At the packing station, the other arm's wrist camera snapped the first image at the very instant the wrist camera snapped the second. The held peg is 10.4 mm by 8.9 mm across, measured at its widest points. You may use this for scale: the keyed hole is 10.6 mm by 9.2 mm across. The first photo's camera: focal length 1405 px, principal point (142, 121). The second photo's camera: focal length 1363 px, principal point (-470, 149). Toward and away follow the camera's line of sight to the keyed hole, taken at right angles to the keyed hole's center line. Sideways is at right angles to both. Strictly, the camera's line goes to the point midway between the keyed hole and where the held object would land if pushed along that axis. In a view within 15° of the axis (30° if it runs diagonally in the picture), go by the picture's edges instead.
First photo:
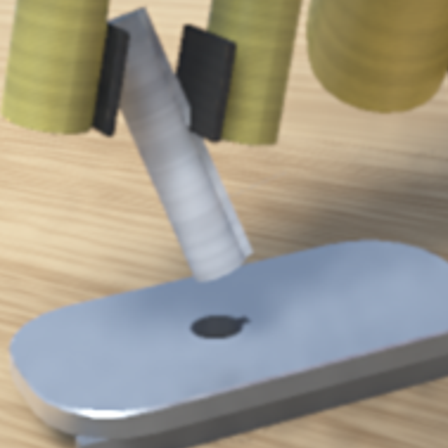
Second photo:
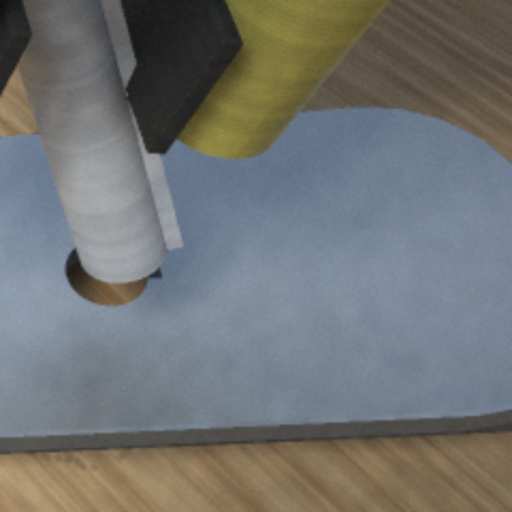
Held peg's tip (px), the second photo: (123, 251)
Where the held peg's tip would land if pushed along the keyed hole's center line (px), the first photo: (223, 340)

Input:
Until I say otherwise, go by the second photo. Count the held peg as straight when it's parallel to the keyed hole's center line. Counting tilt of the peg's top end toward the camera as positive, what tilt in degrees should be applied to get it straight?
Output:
7°

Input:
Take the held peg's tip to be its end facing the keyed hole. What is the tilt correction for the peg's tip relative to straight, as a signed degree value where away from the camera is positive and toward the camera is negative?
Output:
+7°
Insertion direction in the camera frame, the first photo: [0.06, 0.95, 0.32]
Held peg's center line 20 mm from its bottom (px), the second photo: (83, 119)
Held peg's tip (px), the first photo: (220, 268)
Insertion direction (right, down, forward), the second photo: [0.20, 0.57, 0.80]
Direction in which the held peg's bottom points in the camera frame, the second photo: [0.44, 0.71, 0.55]
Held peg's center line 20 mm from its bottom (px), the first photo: (171, 159)
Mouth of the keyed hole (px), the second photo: (106, 272)
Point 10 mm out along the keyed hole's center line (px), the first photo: (213, 273)
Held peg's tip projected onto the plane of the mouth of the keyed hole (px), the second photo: (106, 309)
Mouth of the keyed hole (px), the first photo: (216, 327)

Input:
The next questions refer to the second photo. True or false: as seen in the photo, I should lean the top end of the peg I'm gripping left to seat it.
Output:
False

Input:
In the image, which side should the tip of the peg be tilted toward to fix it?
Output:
Left

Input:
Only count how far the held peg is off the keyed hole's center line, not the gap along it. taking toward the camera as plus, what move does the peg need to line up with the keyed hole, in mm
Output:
-5.0 mm
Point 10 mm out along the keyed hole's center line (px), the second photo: (118, 227)
